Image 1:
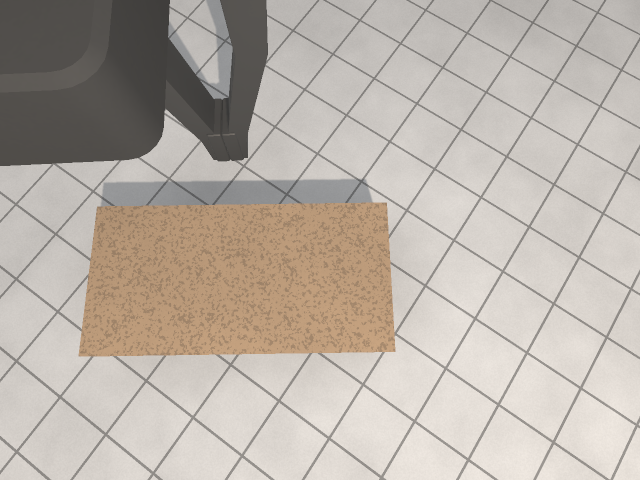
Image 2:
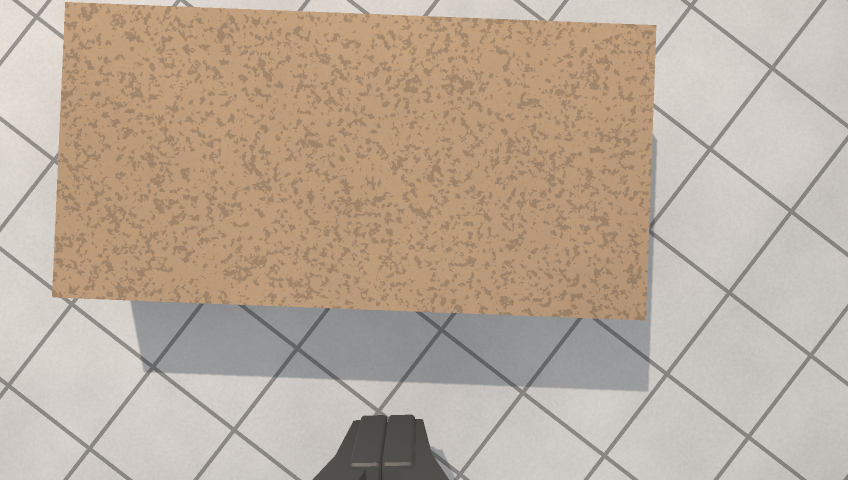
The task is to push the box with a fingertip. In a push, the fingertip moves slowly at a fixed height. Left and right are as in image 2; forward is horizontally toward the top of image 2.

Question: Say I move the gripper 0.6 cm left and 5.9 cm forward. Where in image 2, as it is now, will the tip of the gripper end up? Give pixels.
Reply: (366, 230)

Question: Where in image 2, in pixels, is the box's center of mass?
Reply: (362, 170)

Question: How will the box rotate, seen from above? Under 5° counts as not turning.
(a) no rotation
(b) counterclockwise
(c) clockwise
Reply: a
